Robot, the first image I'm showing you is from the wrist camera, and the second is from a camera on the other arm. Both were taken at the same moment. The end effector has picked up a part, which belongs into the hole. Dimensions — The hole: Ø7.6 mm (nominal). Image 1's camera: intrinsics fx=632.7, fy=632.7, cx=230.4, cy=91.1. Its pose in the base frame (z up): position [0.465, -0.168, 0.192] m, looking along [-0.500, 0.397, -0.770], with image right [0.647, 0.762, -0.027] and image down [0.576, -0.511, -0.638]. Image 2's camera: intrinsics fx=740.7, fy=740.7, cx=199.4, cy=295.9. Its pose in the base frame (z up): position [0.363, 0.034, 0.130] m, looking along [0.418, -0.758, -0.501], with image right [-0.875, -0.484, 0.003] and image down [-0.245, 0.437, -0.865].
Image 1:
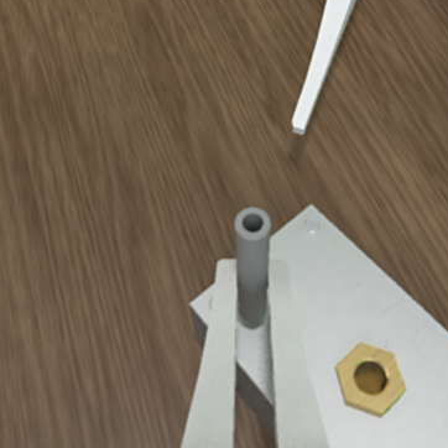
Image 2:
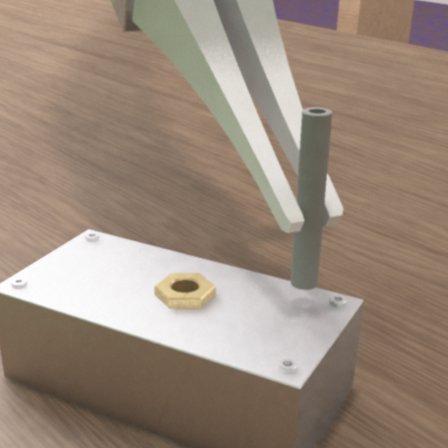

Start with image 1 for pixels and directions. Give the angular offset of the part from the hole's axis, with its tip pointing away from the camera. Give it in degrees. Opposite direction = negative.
1
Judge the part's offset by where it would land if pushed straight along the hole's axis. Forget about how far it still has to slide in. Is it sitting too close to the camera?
No
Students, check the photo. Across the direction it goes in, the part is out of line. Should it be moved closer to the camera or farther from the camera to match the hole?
Closer
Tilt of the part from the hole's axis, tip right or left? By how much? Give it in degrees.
0°
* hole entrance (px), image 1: (371, 376)
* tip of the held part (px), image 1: (252, 308)
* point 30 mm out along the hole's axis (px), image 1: (392, 333)
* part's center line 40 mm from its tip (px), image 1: (252, 235)
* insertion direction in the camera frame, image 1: [0.03, 0.64, 0.77]
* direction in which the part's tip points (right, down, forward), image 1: [0.02, 0.63, 0.78]
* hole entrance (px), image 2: (185, 285)
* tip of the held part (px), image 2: (304, 283)
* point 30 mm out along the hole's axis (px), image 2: (184, 180)
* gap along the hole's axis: 3.1 mm
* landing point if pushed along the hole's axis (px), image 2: (303, 293)
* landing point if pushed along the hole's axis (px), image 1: (252, 313)
